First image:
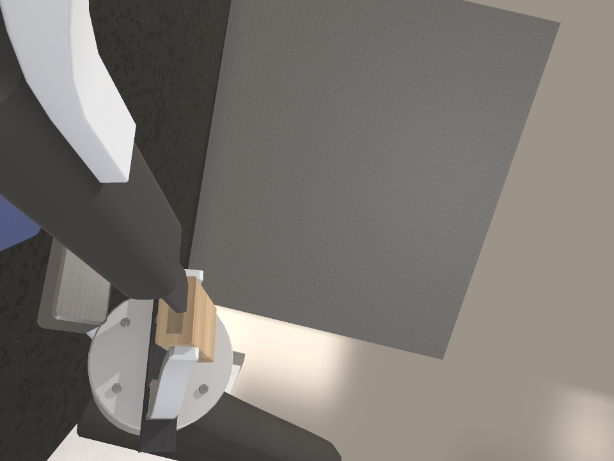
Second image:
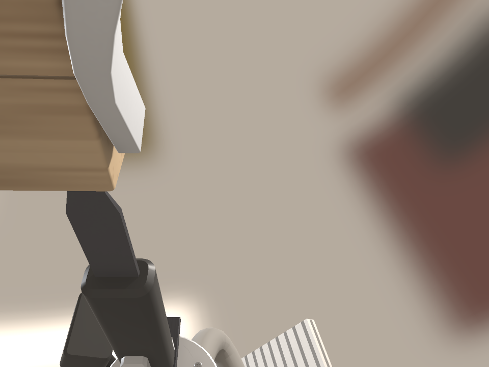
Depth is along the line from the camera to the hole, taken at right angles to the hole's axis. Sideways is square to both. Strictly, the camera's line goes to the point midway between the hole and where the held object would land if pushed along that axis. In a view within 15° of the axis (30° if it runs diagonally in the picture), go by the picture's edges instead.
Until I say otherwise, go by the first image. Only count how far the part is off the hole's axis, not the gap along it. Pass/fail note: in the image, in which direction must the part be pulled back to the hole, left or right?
Left
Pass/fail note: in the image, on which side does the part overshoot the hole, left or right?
Right
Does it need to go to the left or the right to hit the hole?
left
